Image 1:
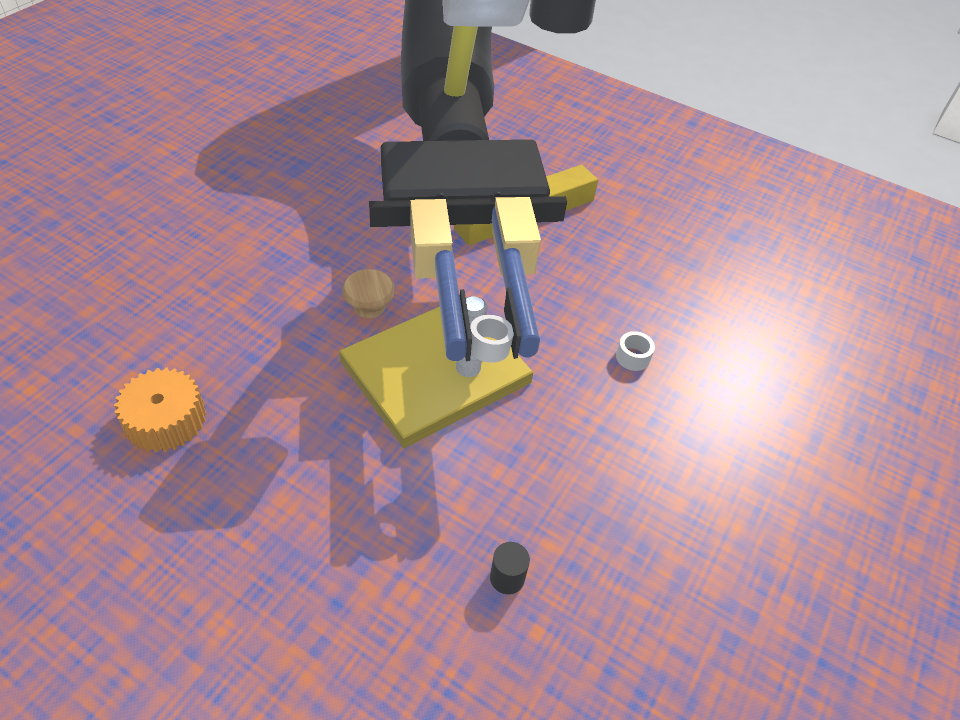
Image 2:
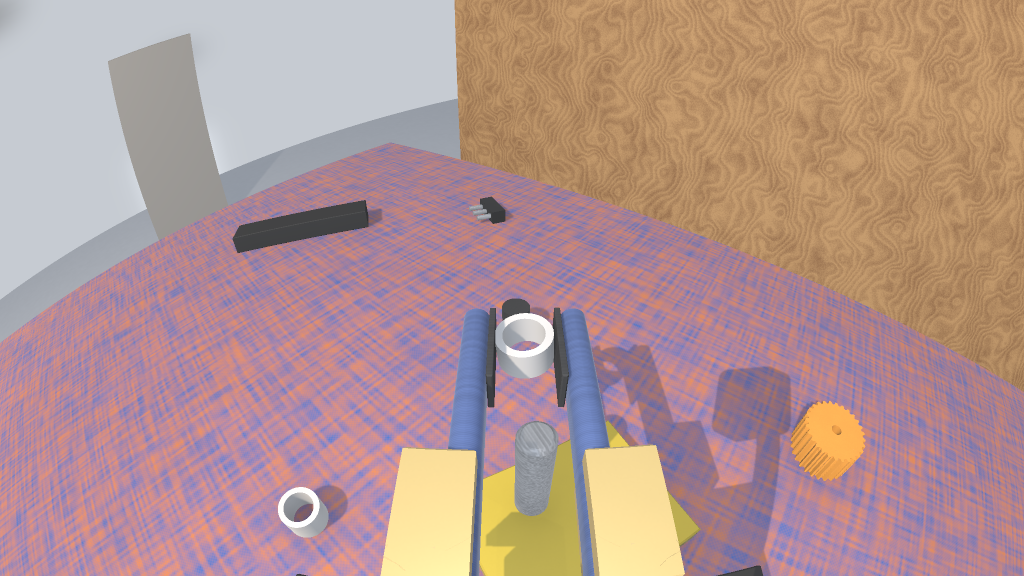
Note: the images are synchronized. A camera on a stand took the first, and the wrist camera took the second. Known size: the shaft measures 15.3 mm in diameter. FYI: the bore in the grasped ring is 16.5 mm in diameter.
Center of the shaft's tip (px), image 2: (537, 435)
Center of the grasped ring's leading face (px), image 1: (488, 347)
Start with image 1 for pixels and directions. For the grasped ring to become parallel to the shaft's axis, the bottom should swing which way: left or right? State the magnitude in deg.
3.9 deg right
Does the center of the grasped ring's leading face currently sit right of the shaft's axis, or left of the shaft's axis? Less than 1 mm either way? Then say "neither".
Right
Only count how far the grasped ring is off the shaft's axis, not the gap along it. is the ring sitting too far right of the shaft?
yes
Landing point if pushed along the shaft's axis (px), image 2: (525, 362)
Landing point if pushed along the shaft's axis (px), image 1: (487, 351)
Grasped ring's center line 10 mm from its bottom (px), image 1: (491, 333)
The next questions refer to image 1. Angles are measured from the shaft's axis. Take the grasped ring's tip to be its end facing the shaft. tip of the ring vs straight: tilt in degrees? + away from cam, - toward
-5.9°
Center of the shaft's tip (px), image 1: (474, 303)
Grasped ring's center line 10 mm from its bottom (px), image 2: (524, 339)
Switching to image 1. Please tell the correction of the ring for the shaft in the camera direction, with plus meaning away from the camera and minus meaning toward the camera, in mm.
+34 mm
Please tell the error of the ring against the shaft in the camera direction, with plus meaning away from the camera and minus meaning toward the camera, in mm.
-34 mm
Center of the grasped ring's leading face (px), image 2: (526, 356)
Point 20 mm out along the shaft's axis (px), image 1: (476, 277)
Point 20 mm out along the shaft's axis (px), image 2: (540, 400)
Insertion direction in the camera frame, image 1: [-0.07, 0.64, 0.76]
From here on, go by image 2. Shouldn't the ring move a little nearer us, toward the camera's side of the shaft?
Yes
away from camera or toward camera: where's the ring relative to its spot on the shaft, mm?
away from camera, 35 mm
